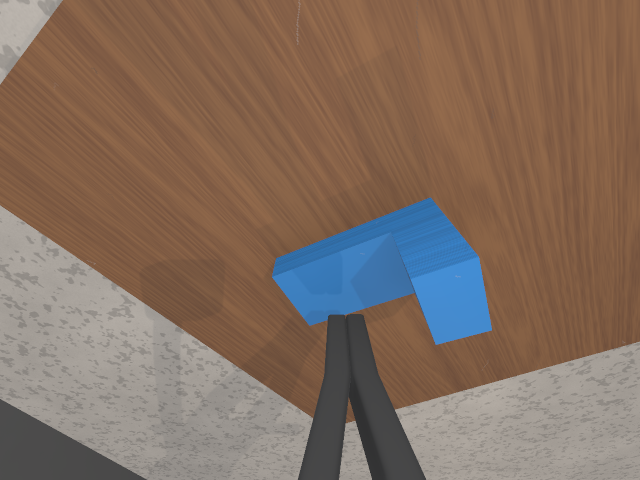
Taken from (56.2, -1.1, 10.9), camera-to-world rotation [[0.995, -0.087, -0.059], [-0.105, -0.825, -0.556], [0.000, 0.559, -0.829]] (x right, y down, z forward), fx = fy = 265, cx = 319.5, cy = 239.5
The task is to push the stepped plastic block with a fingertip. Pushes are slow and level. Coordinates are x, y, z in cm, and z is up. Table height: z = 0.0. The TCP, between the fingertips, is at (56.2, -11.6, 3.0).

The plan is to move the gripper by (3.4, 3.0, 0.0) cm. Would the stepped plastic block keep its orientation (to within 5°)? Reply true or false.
true
